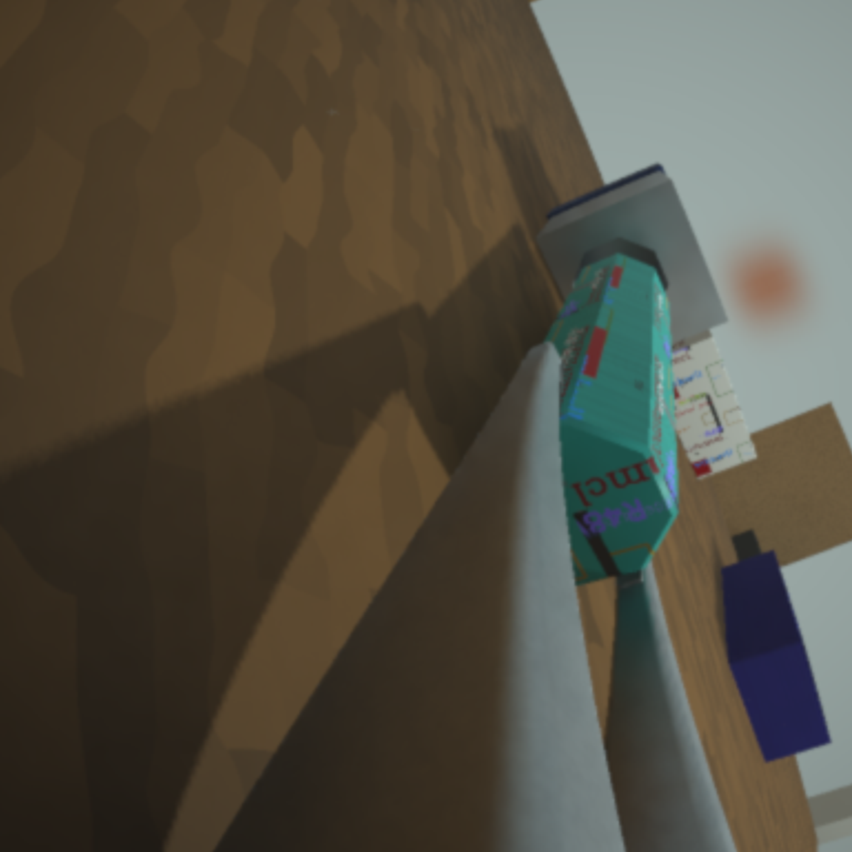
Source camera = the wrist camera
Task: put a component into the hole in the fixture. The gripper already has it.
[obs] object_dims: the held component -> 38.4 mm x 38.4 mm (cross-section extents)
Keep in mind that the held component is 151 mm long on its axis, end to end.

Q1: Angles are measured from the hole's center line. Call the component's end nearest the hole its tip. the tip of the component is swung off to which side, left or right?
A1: right
